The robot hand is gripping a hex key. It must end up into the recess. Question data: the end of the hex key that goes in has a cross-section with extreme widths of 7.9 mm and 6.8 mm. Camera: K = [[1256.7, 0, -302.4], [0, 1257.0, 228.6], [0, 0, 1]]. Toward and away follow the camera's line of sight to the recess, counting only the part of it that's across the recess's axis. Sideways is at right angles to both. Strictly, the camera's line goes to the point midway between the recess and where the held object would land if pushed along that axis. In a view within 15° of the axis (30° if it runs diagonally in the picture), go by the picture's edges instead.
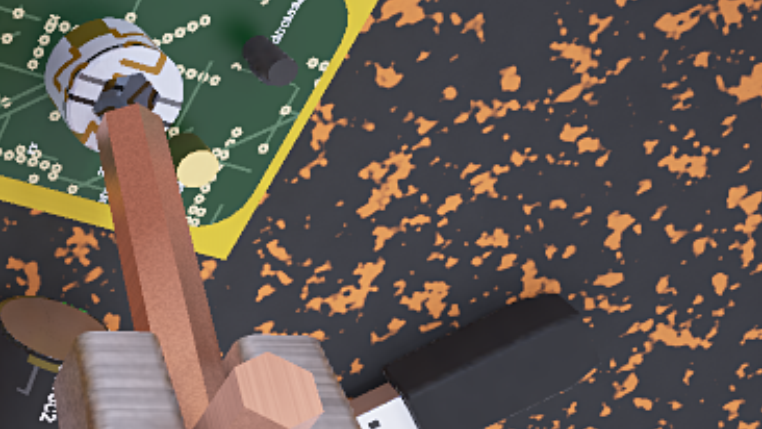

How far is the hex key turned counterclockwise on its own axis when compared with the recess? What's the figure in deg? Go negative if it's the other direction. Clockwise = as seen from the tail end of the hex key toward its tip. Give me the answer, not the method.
14
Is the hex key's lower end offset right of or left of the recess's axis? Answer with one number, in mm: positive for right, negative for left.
-1.3
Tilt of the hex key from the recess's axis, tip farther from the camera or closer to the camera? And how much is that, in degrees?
Closer, 13°
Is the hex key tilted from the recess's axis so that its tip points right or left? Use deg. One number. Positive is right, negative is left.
17
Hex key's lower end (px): x=127, y=123
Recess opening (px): x=125, y=102
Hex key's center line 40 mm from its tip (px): x=190, y=404
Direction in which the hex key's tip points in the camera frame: [0.06, -0.77, 0.64]
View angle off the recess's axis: 31°
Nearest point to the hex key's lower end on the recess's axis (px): x=133, y=112
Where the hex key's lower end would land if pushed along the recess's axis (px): x=119, y=113
